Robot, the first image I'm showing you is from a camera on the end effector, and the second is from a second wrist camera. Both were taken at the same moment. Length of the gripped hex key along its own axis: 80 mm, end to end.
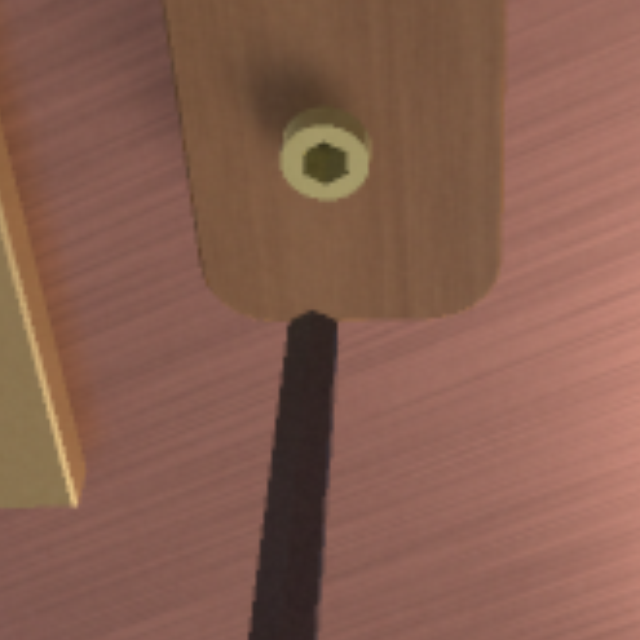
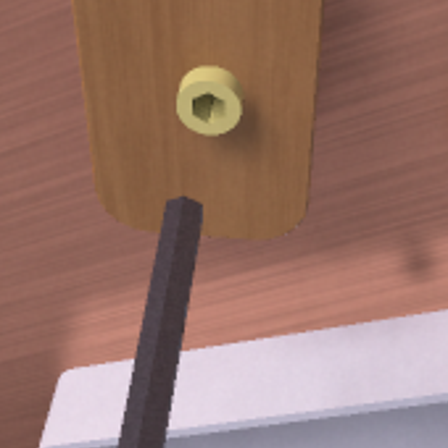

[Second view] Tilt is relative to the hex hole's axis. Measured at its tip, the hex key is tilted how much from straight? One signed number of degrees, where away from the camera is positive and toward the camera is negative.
-9°
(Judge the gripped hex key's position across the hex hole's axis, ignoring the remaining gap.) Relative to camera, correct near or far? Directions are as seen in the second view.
Far
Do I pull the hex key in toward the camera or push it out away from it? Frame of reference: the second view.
Push it out away from the camera, 2.4 mm.
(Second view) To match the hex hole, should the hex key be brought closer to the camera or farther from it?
Farther
